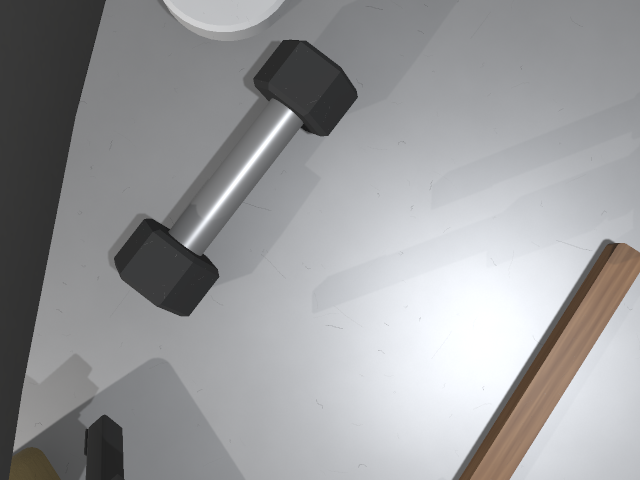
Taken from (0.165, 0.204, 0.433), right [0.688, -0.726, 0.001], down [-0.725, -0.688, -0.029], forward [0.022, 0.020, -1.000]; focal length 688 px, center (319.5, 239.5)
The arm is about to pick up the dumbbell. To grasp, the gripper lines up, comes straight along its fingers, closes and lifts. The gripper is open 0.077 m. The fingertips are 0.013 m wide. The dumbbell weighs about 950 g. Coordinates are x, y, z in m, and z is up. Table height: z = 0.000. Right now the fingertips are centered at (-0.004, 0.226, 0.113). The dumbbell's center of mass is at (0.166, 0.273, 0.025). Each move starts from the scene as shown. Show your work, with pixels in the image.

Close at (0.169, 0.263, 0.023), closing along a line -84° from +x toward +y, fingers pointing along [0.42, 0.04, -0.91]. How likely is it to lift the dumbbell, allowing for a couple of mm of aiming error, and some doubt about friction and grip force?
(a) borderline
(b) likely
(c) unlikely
Open fingertips: (201, 147) and (303, 225)
Their height above the table: 0.023 m
Way in: clear.
The fingers overlap it by 0.018 m from their tips.
Width at the pads: 0.023 m
Once gripped, the pads press on it head-on.
Weight: about 950 g
Center of mass: (236, 177)
The pads can hold that.
Answer: b

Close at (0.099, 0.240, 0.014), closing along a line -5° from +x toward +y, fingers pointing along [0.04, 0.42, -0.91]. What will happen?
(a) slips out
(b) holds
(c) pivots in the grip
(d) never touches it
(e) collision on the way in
Open fingertips: (154, 339) and (249, 255)
Their height above the table: 0.014 m
Way in: clear.
The fingers overlap it by 0.014 m from their tips.
They meet a corner or a slope.
That's too steep for friction to hold.
Answer: a
